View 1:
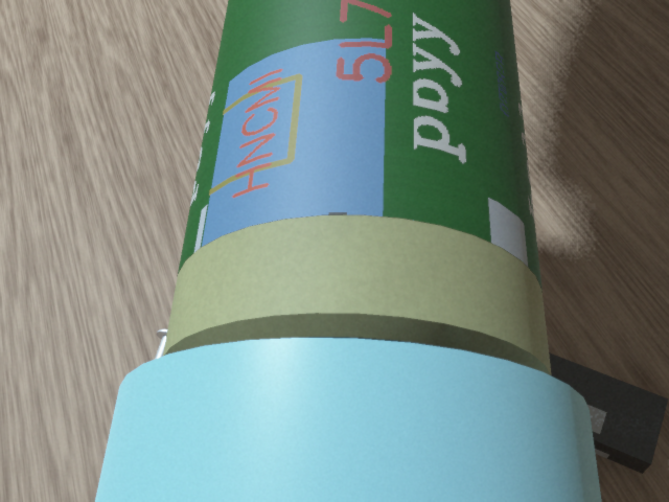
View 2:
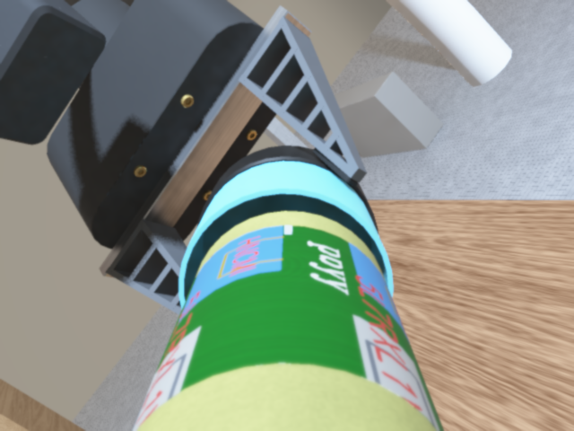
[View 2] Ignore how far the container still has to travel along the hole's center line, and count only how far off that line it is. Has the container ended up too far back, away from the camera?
Yes

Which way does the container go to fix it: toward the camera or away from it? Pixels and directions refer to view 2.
Toward the camera, 1.2 mm.

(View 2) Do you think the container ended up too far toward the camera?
No

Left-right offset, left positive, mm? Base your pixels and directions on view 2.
-1.2 mm
